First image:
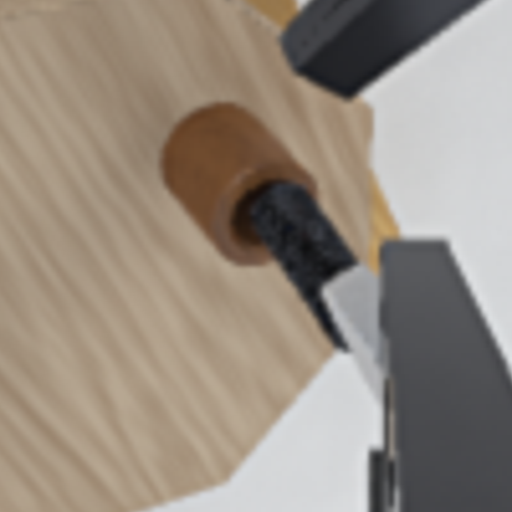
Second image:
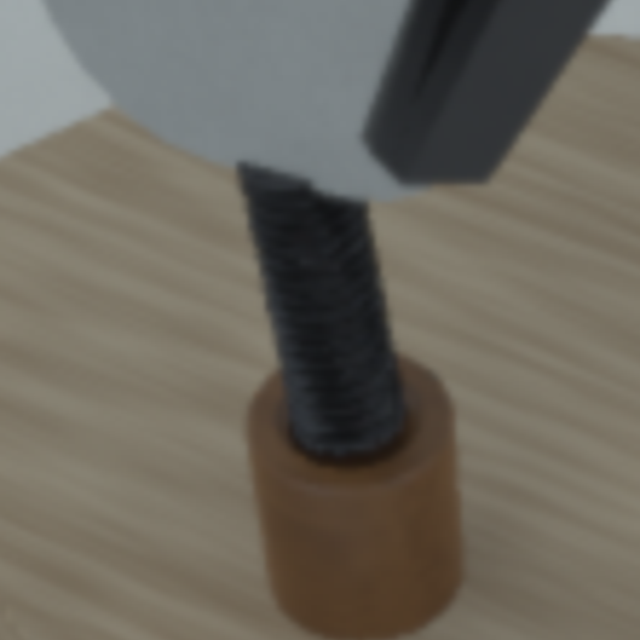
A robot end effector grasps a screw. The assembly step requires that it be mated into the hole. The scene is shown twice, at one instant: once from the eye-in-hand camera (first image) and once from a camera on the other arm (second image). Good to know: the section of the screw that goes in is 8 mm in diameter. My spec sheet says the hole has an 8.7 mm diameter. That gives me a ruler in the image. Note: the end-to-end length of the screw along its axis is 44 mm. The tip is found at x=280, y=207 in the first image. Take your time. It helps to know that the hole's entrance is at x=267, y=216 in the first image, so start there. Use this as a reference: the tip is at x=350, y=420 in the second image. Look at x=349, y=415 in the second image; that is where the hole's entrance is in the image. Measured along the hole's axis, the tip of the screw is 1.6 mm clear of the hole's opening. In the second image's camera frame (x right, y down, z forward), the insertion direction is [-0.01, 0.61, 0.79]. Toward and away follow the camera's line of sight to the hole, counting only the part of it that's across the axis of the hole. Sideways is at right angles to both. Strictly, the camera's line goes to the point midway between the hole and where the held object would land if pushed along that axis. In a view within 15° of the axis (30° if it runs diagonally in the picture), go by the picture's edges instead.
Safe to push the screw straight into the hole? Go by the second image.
No. Tilt the screw's rear end 4 degrees right and 8 degrees to the near side, pivoting on its tip. Move the screw 2.1 mm to the far side. Then slide it straight in.
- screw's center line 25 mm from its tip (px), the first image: x=378, y=349
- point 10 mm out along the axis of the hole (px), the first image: x=304, y=258
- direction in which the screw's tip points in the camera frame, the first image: [-0.41, -0.69, 0.59]
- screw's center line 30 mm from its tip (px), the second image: x=271, y=28
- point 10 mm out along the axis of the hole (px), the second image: x=337, y=309
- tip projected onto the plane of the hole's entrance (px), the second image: x=351, y=437
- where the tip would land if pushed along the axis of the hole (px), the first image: x=274, y=201
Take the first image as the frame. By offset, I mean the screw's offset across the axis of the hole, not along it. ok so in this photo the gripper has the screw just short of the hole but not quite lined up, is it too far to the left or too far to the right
too far to the right
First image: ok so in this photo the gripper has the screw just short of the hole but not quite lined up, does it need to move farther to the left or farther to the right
farther to the left
